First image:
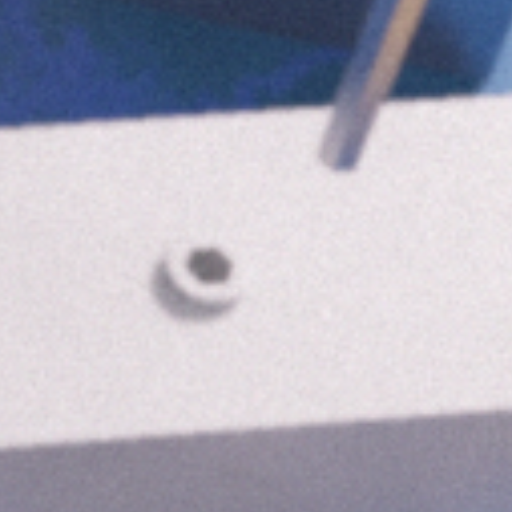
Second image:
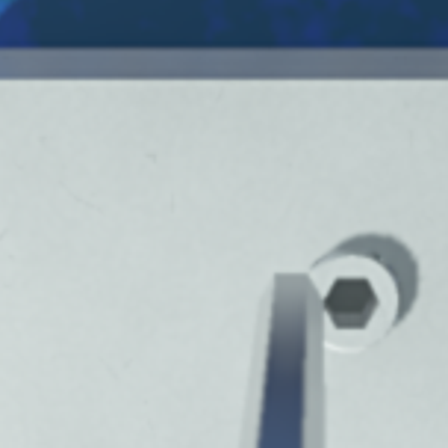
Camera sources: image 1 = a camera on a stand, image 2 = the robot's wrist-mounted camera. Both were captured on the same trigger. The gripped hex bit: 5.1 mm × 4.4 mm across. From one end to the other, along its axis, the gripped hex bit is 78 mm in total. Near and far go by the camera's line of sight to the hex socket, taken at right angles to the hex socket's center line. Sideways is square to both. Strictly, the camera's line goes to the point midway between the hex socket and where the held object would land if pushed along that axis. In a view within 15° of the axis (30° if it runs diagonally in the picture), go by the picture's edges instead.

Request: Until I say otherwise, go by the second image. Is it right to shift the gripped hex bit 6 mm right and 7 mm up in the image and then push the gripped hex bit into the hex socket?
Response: No. That move goes the wrong way. Move the gripped hex bit 6 mm right and 7 mm down in the image. Then slide it straight in.
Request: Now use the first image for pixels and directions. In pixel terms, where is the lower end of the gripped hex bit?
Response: (336, 157)
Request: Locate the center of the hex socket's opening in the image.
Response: (209, 265)
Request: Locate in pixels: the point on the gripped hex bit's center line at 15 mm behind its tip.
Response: (375, 62)
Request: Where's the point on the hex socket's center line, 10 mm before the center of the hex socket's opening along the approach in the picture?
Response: (228, 209)
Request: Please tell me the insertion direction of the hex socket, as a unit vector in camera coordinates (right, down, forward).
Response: [-0.04, 0.62, 0.79]
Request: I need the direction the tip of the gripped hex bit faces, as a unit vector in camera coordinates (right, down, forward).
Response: [-0.07, 0.64, 0.77]
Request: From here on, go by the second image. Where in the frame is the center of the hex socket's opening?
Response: (351, 303)
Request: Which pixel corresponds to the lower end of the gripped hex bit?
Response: (291, 299)
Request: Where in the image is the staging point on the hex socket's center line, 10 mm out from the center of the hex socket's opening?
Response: (357, 329)
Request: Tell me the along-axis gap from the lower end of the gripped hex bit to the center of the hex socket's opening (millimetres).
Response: 27
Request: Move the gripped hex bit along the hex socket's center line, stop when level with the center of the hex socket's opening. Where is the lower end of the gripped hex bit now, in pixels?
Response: (286, 233)
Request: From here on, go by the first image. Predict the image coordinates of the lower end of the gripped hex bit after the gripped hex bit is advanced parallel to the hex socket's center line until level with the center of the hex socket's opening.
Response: (280, 310)
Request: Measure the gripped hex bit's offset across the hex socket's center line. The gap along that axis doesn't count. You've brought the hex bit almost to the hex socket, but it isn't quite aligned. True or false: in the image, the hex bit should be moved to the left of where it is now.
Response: True
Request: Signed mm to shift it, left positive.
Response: 9 mm
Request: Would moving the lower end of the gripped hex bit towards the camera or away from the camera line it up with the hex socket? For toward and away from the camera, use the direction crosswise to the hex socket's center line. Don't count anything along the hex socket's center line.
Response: Away
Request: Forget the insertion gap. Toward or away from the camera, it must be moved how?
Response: Away from the camera
